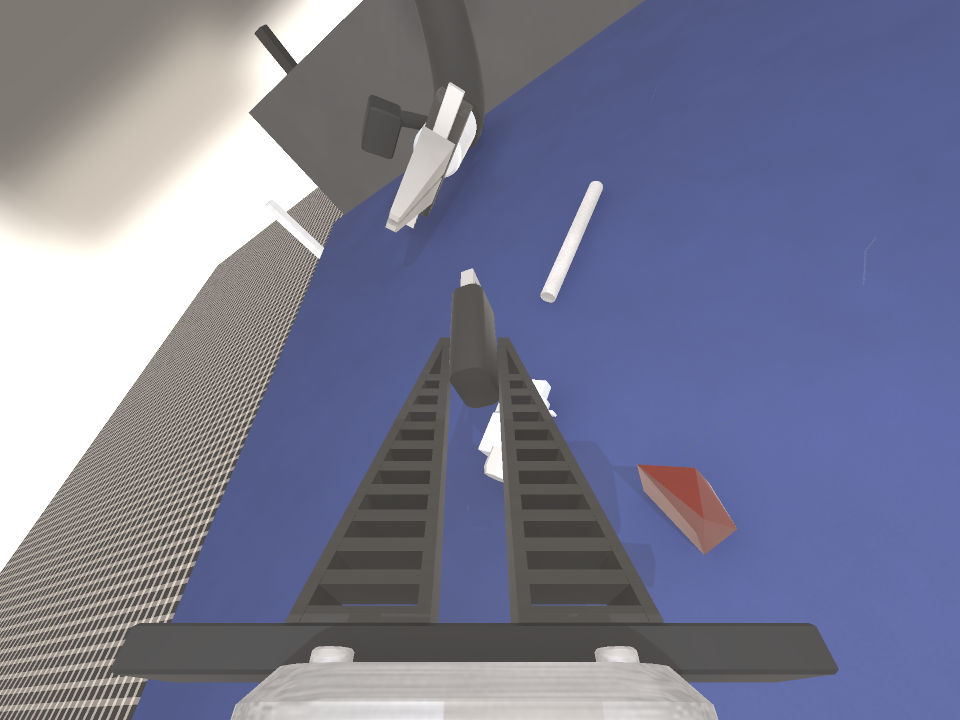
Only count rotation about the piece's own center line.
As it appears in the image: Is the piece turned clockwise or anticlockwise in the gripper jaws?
Anticlockwise
